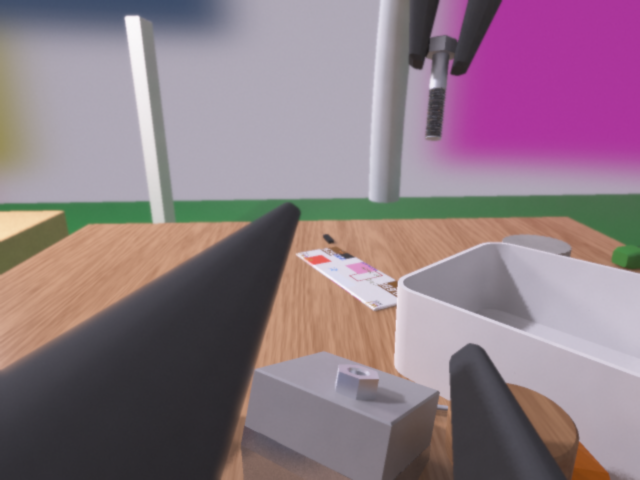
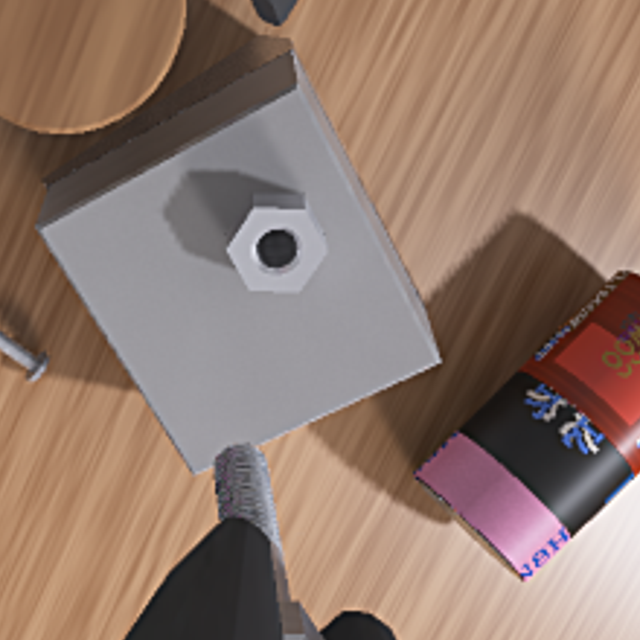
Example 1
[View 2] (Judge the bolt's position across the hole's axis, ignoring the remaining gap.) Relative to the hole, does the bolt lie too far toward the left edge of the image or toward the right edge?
It lies too far toward the left edge.

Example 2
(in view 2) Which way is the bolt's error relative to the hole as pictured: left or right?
Left

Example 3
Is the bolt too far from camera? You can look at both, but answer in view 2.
No
